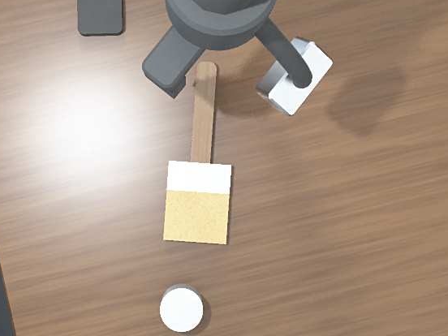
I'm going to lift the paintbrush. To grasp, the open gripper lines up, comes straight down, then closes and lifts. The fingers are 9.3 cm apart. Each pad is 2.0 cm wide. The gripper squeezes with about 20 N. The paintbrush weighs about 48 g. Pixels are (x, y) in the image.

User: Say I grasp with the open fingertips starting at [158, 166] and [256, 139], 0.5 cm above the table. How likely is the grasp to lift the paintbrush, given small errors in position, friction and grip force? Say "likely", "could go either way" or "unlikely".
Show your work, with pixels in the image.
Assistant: Way in: clear.
The fingers overlap it by 0.8 cm from their tips.
Width at the pads: 4.6 cm
Once gripped, the pads press on it about 10° from head-on.
Weight: about 48 g
Center of mass: [199, 171], 1.2 cm horizontally from the middle of where it's gripped
The pads can hold that.
Answer: likely
